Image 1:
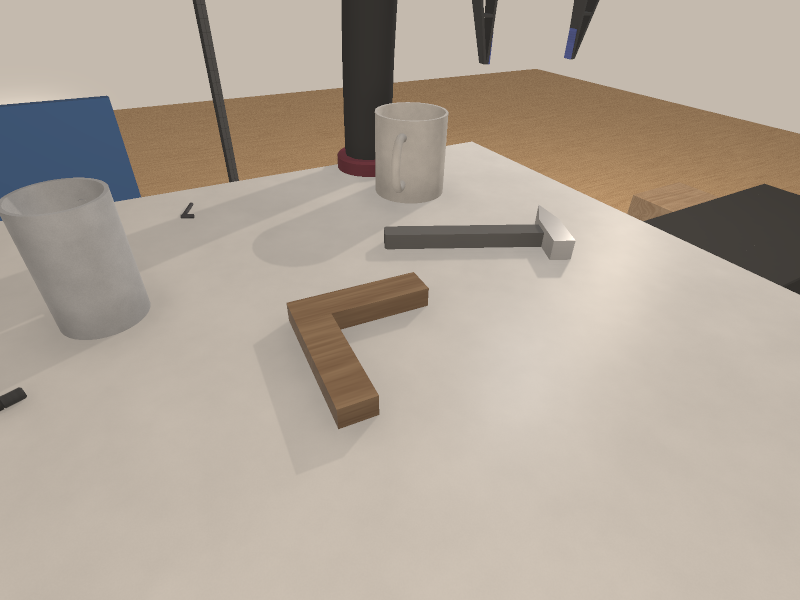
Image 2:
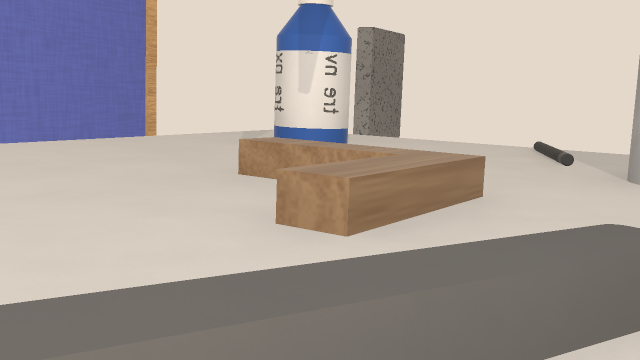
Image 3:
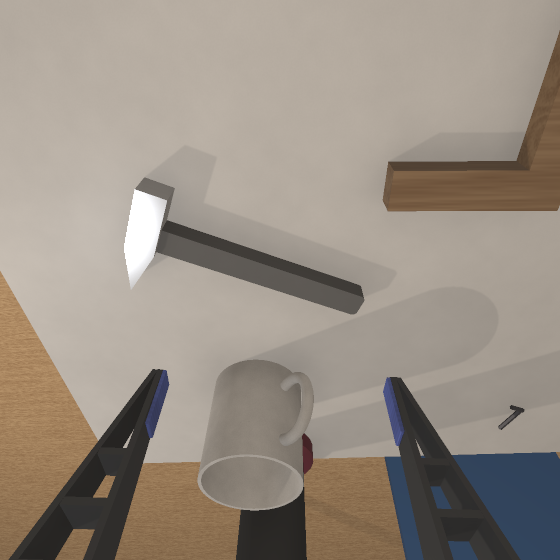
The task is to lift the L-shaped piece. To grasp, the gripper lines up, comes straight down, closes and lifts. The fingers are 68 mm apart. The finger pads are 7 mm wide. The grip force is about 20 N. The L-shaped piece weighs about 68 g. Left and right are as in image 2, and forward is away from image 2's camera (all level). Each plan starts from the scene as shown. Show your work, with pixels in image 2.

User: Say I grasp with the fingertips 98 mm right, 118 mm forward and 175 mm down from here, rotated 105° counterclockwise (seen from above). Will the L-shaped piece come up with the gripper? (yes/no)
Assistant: Open fingertips: [354, 162] and [514, 175]
Their height above the table: 15 mm
Way in: clear.
The fingers overlap it by 4 mm from their tips.
Width at the pads: 30 mm
Once gripped, the pads press on it about 10° from head-on.
Weight: about 68 g
Center of mass: [361, 173], 29 mm horizontally from the middle of where it's gripped
The pads can hold that.
Answer: yes

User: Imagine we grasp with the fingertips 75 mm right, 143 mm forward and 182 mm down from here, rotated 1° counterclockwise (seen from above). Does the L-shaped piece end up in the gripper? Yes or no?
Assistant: Open fingertips: [329, 181] and [407, 169]
Their height above the table: 8 mm
Way in: clear.
The fingers overlap it by 11 mm from their tips.
Width at the pads: 28 mm
Once gripped, the pads press on it head-on.
Weight: about 68 g
Center of mass: [361, 173], 24 mm horizontally from the middle of where it's gripped
The pads can hold that.
Answer: Yes

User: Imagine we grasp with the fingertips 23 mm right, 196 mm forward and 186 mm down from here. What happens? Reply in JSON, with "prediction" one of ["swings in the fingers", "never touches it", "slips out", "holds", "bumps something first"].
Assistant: Open fingertips: [221, 169] and [305, 161]
Their height above the table: 4 mm
Way in: clear.
The fingers overlap it by 14 mm from their tips.
Width at the pads: 28 mm
Once gripped, the pads press on it head-on.
Weight: about 68 g
Center of mass: [361, 173], 78 mm horizontally from the middle of where it's gripped
The pads can hold that.
Answer: {"prediction": "holds"}

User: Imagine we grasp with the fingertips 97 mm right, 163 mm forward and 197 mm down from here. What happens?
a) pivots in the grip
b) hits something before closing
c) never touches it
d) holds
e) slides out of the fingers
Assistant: Open fingertips: [375, 210] and [443, 195]
Their height above the table: -7 mm
Way in: a finger hits the table at [369, 195].
Answer: b

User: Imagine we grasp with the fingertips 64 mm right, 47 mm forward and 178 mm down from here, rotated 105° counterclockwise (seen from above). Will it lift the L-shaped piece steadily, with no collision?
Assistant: Open fingertips: [261, 188] and [469, 209]
Their height above the table: 12 mm
Way in: clear.
The fingers overlap it by 6 mm from their tips.
They only catch its edge, so the first finger pushes it aside.
Answer: No.

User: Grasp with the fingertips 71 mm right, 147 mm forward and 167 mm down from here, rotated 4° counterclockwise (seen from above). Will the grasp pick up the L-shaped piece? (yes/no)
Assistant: Open fingertips: [324, 144] and [396, 138]
Their height above the table: 23 mm
Way in: clear.
Between the pads: nothing. They close 4 mm short of it.
Answer: no
